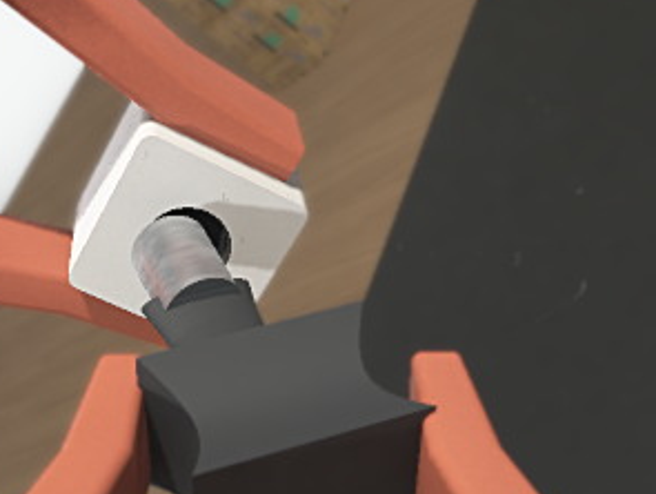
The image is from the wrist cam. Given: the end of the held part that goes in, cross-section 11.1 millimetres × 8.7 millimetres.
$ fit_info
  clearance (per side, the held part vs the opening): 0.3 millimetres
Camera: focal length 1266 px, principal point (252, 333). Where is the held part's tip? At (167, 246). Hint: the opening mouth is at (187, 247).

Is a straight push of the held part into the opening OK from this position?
Not yet. Tilt the held part's rear end 19° left and 12° to the near side, pivoting on its tip. Turn it 30° clockwise, as seen from its rear end. Shift the held part 3 mm right and 2 mm to the far side. Then push it straight in.
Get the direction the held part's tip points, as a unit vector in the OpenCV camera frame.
[-0.38, -0.64, 0.67]
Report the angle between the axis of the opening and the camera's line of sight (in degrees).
28°
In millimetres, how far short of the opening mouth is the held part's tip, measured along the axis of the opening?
4 mm
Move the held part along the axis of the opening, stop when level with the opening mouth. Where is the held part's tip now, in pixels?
(167, 234)
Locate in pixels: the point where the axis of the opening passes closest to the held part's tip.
(187, 259)
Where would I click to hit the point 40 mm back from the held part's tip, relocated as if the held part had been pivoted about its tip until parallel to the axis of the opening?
(168, 409)
